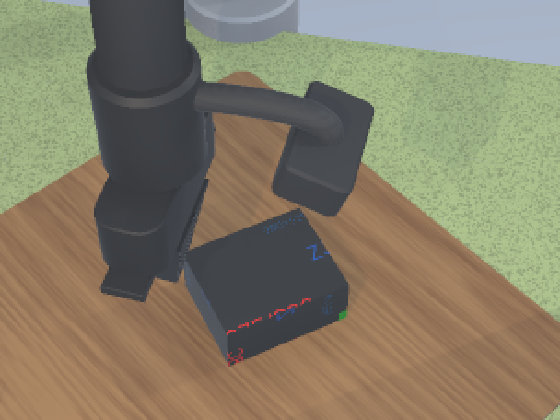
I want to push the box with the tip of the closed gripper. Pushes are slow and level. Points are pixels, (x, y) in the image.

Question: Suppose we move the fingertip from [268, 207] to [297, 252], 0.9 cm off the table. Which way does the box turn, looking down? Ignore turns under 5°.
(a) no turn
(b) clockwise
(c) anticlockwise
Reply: b
